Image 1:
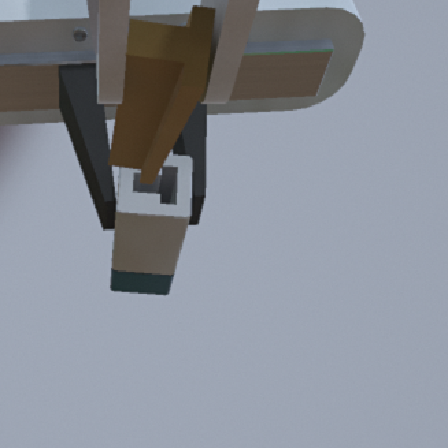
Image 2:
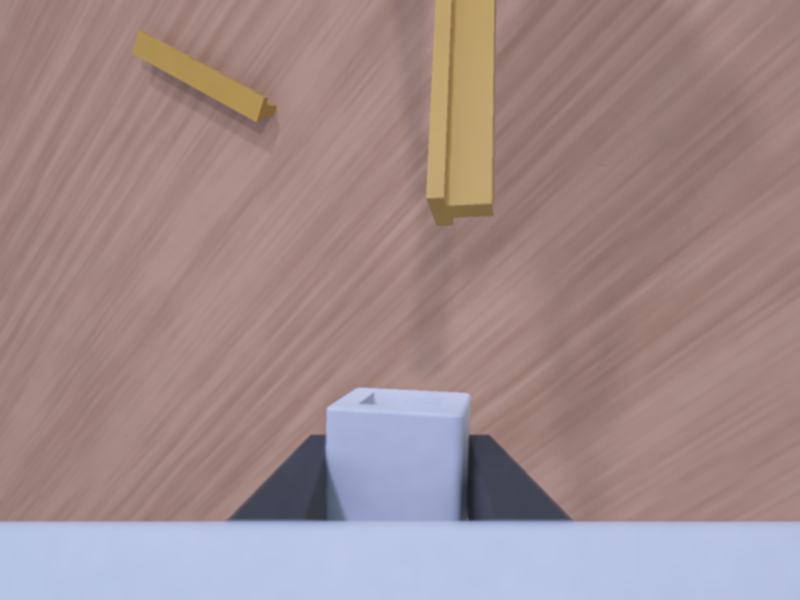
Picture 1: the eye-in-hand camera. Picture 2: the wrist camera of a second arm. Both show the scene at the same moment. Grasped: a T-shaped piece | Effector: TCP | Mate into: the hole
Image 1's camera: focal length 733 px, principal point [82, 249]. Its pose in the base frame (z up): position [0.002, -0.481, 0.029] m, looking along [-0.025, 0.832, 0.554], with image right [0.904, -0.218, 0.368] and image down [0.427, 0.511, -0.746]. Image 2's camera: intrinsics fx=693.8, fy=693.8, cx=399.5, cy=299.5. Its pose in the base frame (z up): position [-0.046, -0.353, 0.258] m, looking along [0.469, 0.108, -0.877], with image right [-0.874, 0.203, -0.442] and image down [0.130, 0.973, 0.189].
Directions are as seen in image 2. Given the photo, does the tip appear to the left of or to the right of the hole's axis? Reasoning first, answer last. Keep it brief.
Tip at [461, 211], hole at [403, 399]
Gap along the axis ≈ 31.5 mm
Pushed straight in, it lands at [457, 390]
Its miss has a component of 53.1 px to the right
Scale that way ≈ 5.95 px/mm
Offset = 53.1 / 5.95 = 8.9 mm
So: Right
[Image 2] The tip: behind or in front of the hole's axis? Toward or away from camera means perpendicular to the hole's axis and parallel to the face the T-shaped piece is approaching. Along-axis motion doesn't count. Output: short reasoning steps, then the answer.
Image 2: tip at [461, 211], hole at [403, 399]
Image 1: tip at [132, 158], hole at [155, 183]
Let g be the gap along the axis, d the offset away from image 2's camera, and s the offset to the right in image 2
s ≈ 8.9 mm
In image 2 it looks 32.9 mm out along the axis: 0.99 g + 0.17 d - 0.01 s = 32.9
In image 1 it looks 4.9 mm out along the axis: 0.52 g - 0.83 d - 0.19 s = 4.9
Solving: g = 31.3 mm, d = 11.7 mm
So: Behind
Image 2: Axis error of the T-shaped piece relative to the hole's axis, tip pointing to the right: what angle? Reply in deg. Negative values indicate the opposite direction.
-1
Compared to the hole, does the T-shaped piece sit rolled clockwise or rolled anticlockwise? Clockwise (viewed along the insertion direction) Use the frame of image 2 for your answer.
Clockwise
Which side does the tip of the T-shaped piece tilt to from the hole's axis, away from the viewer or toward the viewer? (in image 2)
Toward
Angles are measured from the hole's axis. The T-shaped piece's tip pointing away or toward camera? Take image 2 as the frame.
toward
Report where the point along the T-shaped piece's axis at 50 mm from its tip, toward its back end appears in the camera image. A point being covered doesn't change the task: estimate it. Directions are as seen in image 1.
[151, 98]
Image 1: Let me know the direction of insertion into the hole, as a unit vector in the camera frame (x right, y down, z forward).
[0.00, 0.43, 0.90]
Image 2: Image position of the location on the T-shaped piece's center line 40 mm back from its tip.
[467, 27]
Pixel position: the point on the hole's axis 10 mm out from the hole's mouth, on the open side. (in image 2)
[405, 337]
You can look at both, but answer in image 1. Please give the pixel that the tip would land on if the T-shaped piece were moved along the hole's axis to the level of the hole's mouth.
[125, 221]
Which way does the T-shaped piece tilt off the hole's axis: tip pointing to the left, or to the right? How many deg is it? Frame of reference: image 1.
Left, 3°
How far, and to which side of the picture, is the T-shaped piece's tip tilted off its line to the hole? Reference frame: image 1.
3° to the left
